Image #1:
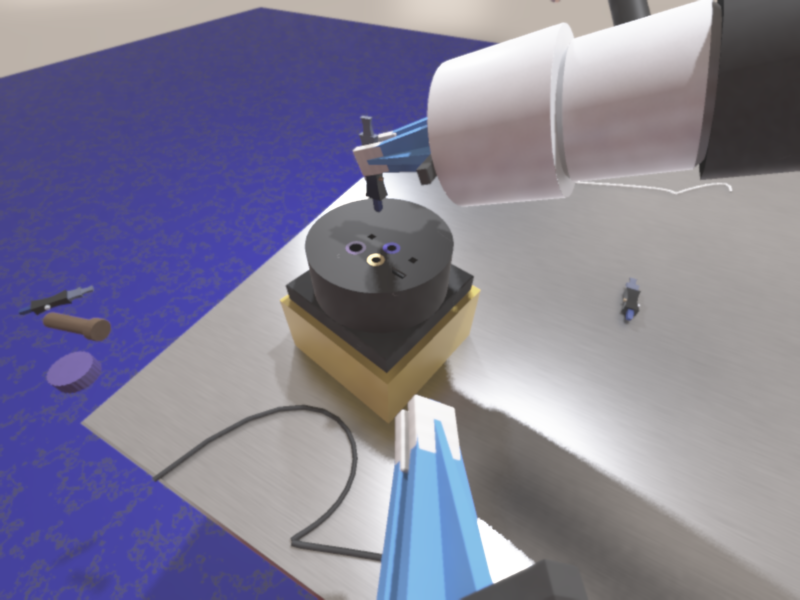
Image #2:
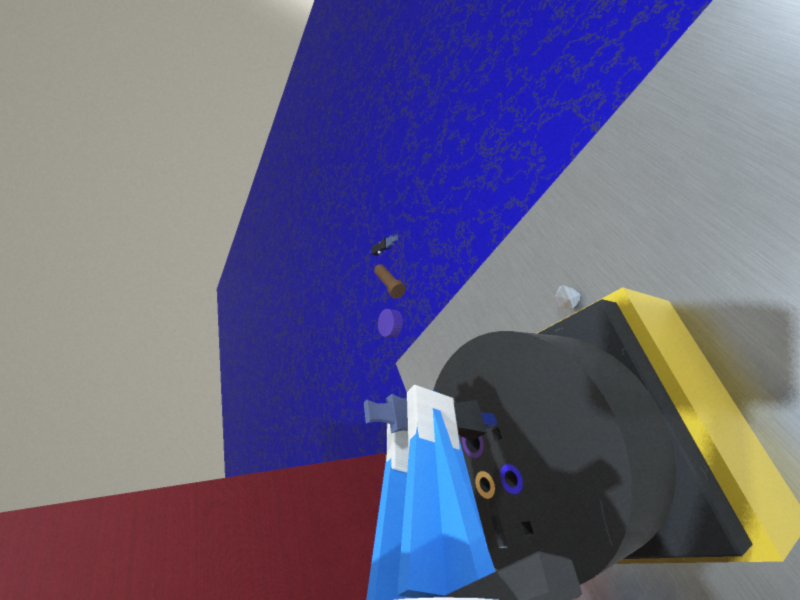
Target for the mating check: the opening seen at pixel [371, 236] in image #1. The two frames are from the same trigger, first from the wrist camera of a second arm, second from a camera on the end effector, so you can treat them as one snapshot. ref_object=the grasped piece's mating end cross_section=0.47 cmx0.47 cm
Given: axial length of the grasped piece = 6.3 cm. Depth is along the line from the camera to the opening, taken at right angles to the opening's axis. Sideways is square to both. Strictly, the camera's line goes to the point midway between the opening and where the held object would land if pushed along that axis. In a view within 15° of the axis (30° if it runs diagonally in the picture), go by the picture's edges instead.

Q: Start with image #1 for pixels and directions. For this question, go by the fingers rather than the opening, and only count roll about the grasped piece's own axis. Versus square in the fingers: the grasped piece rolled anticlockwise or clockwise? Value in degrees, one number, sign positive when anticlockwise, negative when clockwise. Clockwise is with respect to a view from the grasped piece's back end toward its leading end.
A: -9
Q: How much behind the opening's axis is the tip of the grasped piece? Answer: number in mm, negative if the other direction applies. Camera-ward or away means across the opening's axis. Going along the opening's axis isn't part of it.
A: 11.2
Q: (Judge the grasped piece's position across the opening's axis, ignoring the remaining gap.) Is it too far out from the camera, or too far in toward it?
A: Too far out from the camera, 11.2 mm.
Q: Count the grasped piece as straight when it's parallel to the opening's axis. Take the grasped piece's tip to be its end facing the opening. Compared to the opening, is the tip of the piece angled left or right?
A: Right.
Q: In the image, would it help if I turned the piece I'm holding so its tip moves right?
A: No
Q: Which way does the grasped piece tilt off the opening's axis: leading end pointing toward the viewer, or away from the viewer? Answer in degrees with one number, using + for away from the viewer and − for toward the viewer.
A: -5
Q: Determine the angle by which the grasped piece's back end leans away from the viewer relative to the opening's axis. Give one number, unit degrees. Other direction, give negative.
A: 5
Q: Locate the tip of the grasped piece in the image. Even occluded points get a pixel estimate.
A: (378, 211)
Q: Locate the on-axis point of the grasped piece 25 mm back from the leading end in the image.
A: (374, 177)
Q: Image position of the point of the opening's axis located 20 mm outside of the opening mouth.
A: (370, 213)
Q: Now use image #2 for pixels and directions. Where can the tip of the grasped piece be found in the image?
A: (494, 421)
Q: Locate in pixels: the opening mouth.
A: (496, 434)
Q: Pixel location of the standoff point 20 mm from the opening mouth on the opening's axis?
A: (466, 438)
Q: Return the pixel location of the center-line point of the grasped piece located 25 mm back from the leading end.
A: (450, 417)
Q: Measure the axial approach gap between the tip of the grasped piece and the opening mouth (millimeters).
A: 13.4
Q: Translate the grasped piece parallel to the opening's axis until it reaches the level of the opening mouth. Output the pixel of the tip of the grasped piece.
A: (513, 419)
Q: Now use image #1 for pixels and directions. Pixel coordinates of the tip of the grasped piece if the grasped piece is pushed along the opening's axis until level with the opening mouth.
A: (379, 226)
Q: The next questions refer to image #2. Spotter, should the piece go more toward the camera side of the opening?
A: No
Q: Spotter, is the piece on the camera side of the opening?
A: Yes
